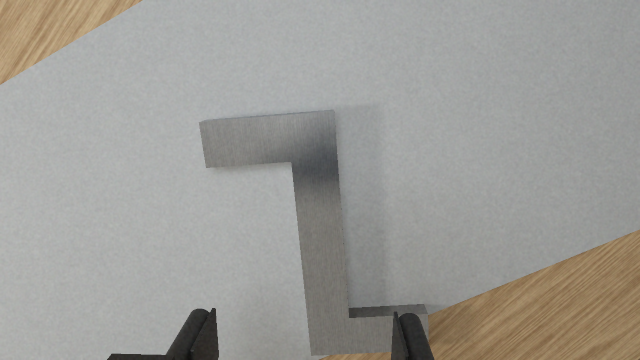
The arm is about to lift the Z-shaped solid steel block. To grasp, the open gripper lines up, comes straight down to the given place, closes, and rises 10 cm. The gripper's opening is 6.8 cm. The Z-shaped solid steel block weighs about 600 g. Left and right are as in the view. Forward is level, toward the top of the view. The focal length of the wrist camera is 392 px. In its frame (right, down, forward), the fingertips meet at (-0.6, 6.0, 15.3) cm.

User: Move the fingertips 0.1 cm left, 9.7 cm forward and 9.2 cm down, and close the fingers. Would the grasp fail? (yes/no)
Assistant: yes

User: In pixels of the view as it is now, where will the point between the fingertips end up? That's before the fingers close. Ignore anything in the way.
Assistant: (311, 76)

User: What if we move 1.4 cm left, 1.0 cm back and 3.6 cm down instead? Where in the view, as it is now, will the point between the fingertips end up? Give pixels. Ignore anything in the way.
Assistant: (280, 305)

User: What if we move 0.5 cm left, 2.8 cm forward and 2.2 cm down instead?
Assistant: (294, 244)
